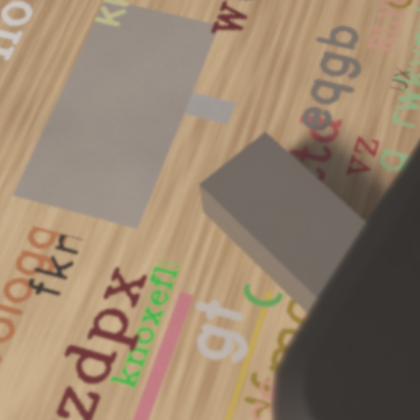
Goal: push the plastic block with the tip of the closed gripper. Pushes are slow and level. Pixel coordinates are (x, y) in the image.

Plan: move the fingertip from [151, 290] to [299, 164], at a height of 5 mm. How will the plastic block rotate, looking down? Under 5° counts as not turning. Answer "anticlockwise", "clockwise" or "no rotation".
clockwise
